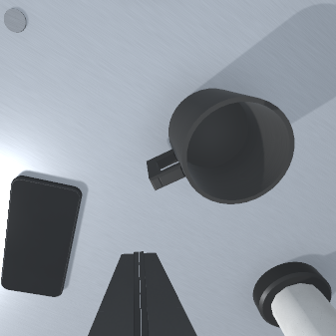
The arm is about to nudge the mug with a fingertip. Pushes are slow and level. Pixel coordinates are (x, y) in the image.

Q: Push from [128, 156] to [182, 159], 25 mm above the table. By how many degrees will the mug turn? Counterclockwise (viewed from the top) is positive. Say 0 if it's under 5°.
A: 24
